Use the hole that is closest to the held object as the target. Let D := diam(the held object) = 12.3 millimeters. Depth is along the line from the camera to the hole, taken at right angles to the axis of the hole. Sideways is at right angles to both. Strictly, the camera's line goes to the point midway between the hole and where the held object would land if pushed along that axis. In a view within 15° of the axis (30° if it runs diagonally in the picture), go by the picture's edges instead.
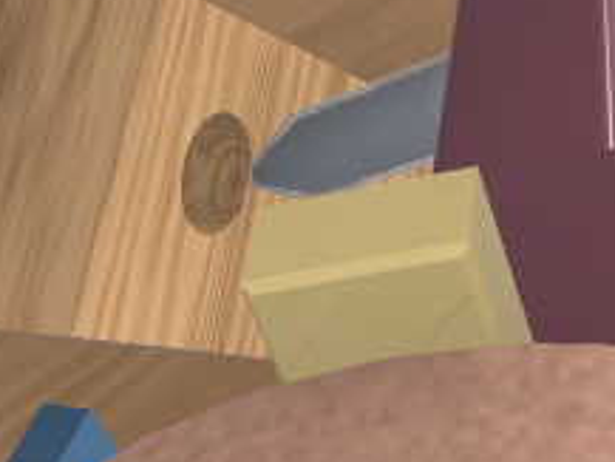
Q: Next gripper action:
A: Swing the held object's tail end 14 degrees down in the image and 16 degrees away from the camera, pivoting on its tip. Move the held object 0.4 cm toward the camera. Then guide it straight in.
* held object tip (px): [255, 175]
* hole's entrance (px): [217, 172]
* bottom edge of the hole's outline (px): [208, 235]
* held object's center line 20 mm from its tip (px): [354, 139]
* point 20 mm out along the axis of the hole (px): [340, 176]
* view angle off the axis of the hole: 54 degrees
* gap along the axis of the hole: 0.4 cm
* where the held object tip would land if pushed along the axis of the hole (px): [232, 174]
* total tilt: 21 degrees
